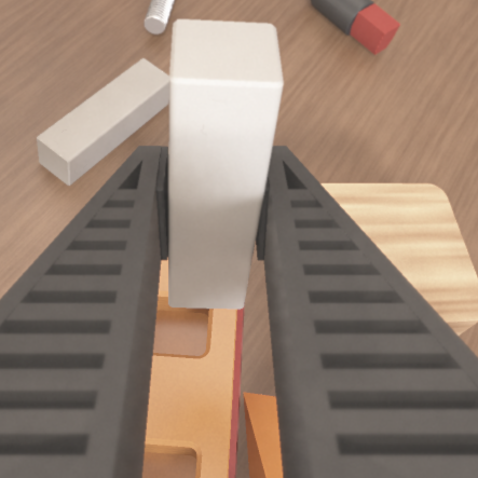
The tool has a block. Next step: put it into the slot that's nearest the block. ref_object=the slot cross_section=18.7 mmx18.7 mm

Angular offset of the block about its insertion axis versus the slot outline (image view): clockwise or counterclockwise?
counterclockwise
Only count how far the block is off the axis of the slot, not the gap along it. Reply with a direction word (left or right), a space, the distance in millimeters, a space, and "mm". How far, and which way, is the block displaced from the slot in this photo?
right 8 mm
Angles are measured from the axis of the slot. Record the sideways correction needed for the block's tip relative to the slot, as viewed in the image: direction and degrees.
Right, 3°
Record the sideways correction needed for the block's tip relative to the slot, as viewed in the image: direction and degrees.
Right, 3°
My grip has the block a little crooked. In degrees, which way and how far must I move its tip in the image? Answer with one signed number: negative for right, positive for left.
-3°
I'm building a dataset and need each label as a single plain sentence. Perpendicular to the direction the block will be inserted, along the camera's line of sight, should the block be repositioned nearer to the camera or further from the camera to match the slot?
It should be repositioned further from the camera.
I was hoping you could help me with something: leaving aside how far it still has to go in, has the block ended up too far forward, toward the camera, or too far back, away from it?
forward
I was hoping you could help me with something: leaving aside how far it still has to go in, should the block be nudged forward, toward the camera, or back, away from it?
back
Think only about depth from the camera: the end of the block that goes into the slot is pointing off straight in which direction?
Toward the camera
